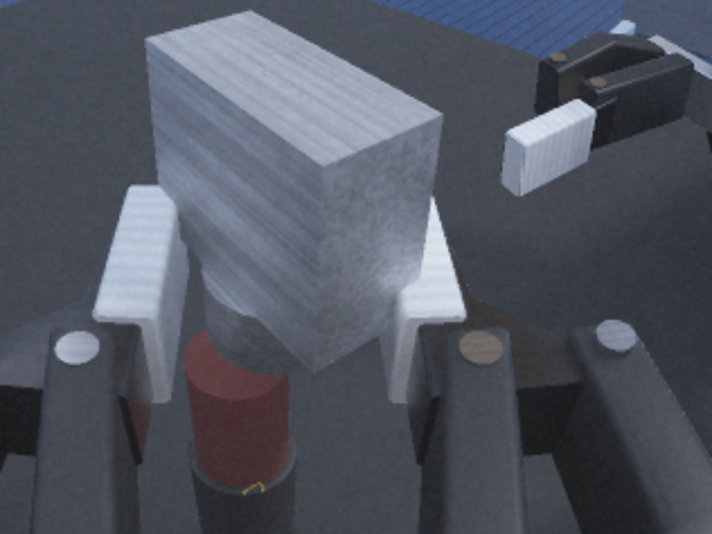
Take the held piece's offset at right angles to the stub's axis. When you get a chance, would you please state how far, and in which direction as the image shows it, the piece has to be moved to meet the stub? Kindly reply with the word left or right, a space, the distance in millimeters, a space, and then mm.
left 6 mm
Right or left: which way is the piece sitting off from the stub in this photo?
right
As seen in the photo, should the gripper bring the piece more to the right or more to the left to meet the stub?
It should bring it more to the left.
